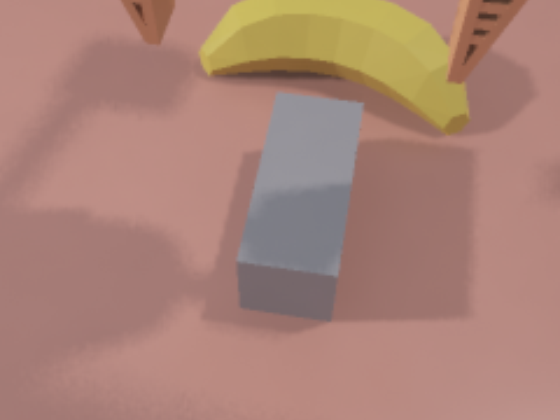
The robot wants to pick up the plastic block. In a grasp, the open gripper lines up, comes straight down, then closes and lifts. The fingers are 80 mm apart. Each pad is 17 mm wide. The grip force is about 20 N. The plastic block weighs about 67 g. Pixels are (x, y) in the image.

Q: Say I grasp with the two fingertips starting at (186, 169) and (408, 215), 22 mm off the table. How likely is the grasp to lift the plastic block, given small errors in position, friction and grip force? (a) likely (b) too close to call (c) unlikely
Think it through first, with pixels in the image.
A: Way in: clear.
The fingers overlap it by 8 mm from their tips.
Width at the pads: 32 mm
Once gripped, the pads press on it head-on.
Weight: about 67 g
Center of mass: (303, 203), 2 mm horizontally from the middle of where it's gripped
The pads can hold that.
Answer: a
